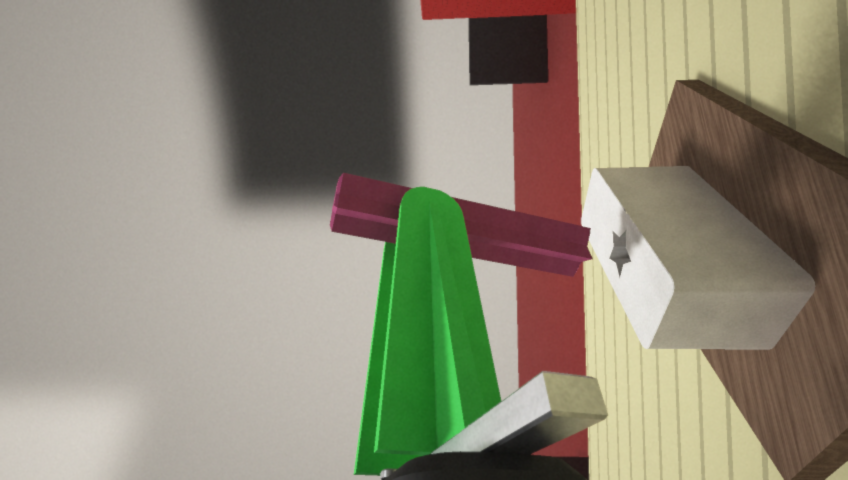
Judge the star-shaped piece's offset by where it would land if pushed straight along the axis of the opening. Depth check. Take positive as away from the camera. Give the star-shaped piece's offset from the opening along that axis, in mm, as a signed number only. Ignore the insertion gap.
-7.1

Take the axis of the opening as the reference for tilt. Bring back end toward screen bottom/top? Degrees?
Toward screen bottom, 10.6°

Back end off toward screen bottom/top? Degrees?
Toward screen top, 10.6°

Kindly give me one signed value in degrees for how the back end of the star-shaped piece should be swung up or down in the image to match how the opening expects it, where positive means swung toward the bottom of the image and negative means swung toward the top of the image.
+10.6°

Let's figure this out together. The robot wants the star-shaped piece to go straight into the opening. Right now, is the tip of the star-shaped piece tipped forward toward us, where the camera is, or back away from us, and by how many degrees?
Back away from us, 18.2 degrees.
